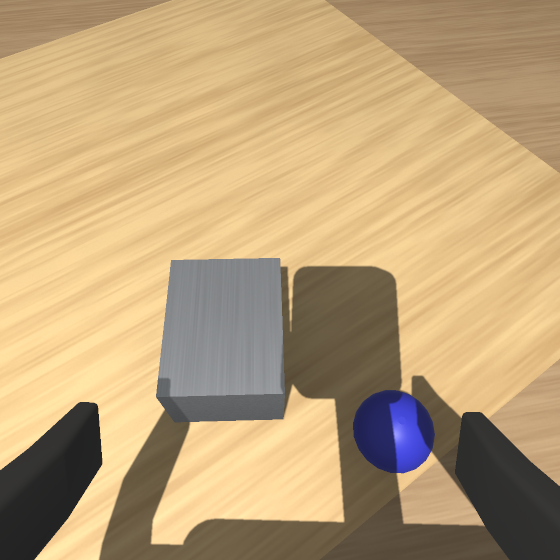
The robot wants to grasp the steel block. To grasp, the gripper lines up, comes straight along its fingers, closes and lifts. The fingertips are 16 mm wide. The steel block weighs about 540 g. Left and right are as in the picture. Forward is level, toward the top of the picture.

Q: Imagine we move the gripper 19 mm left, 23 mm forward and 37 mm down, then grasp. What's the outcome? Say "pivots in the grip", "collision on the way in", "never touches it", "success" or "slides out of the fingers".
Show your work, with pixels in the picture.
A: Open fingertips: (93, 385) and (342, 391)
Their height above the table: 38 mm
Way in: clear.
Between the pads: nothing. They close 4 mm short of it.
Answer: never touches it

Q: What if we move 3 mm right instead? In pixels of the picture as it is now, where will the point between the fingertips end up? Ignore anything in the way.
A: (292, 439)

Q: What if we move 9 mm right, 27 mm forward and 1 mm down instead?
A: (317, 326)
